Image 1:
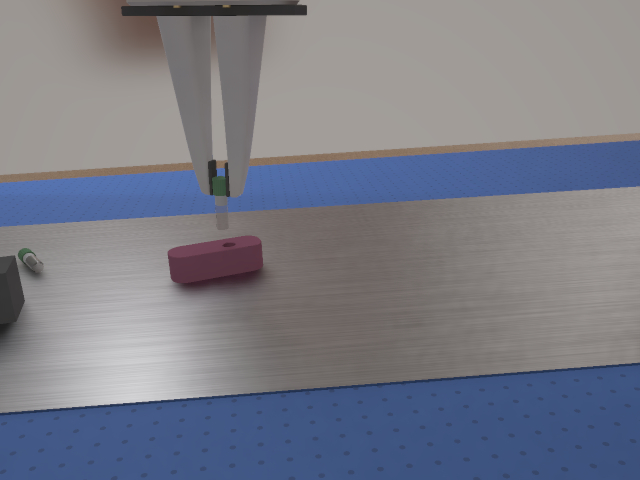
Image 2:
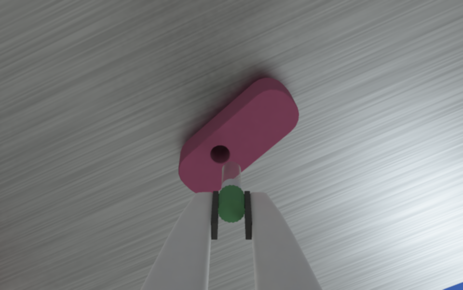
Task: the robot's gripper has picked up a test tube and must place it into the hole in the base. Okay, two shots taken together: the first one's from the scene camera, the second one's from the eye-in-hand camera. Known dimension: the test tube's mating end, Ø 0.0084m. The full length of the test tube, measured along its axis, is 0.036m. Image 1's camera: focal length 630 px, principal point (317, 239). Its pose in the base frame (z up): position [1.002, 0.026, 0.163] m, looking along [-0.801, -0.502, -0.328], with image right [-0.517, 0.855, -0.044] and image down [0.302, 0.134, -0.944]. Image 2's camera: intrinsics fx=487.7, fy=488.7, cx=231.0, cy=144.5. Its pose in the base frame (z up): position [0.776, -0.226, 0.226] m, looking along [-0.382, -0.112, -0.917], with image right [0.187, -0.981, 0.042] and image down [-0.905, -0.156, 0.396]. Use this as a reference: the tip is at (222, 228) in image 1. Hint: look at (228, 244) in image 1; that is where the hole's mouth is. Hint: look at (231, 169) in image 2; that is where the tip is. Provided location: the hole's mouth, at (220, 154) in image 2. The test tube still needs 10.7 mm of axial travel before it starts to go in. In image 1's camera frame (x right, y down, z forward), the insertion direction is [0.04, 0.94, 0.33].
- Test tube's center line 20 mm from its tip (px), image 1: (221, 200)
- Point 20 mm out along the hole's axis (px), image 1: (226, 217)
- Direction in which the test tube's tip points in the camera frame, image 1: [0.00, 0.94, 0.34]
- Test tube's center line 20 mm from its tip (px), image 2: (231, 190)
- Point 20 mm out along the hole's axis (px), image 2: (220, 173)
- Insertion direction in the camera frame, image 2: [-0.04, -0.40, 0.92]
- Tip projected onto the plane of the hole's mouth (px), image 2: (230, 158)
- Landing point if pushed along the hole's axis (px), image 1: (224, 242)
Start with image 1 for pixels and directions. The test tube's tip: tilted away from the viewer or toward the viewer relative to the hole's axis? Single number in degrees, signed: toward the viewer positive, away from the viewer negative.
-1
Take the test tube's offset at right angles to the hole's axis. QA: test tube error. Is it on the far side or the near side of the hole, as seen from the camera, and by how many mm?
Far side, 4.5 mm
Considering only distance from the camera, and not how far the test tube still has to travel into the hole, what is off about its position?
It is too far from the camera
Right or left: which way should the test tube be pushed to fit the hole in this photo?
It should be pushed to the right.
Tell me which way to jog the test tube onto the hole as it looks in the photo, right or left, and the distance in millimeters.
Right, 3.0 millimeters
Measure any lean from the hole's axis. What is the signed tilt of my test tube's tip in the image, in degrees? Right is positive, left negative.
-2°
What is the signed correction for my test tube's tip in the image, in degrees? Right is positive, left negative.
2°
